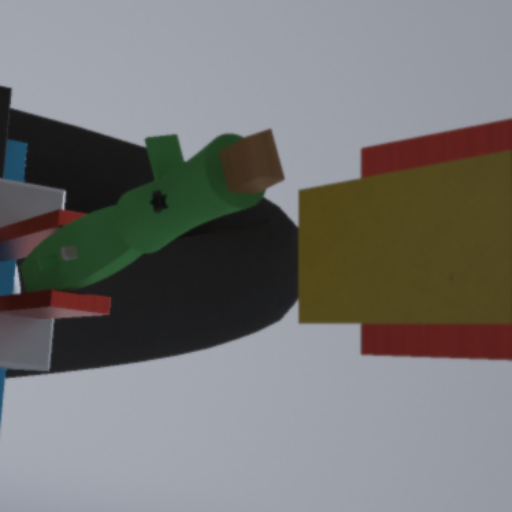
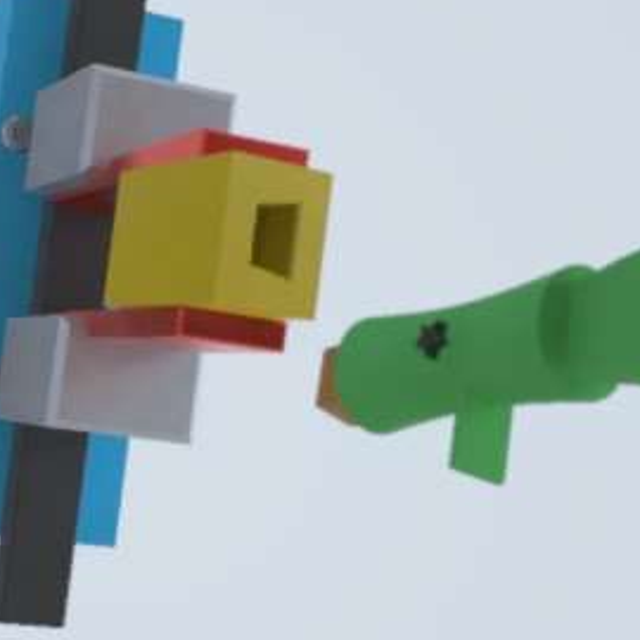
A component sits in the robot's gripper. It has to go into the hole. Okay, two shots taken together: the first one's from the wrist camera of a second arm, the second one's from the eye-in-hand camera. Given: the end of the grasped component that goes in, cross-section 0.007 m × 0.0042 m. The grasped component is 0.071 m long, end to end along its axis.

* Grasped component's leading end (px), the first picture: (265, 155)
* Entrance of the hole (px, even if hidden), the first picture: (338, 258)
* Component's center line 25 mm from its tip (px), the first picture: (157, 213)
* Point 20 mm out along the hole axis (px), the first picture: (220, 268)
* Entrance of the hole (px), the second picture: (274, 237)
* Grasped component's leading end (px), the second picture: (336, 384)
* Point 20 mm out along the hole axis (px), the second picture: (400, 225)
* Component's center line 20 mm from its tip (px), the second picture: (495, 351)
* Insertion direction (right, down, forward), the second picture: [-0.45, -0.04, 0.89]
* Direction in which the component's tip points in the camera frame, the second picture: [-0.51, 0.13, 0.85]
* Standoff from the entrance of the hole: 12.3 mm
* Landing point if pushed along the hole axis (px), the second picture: (263, 379)
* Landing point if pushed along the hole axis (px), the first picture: (344, 135)
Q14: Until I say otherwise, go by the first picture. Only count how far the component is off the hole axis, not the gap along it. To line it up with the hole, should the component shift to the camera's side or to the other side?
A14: the camera's side
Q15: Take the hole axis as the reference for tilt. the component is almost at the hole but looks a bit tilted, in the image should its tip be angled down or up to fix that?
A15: its tip should be angled down.
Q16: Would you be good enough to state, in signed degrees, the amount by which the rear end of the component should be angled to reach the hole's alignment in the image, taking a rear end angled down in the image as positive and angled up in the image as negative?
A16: -10.7°
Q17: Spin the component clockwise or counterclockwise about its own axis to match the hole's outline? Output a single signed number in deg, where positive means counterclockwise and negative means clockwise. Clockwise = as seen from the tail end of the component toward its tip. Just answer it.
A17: 9.2
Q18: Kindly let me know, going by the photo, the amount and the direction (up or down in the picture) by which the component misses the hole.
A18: Up, 13.7 mm
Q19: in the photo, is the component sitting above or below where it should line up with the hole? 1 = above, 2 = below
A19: 1
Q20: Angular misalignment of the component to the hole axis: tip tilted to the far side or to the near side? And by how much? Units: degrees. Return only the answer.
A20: 1.3° to the near side
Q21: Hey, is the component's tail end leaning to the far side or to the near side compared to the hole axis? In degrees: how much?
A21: 1.3° to the far side
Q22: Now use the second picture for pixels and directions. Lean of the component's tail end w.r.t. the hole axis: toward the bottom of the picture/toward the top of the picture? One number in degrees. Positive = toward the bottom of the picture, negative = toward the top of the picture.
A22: -9.6
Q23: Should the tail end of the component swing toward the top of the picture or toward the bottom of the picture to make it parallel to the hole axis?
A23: Down
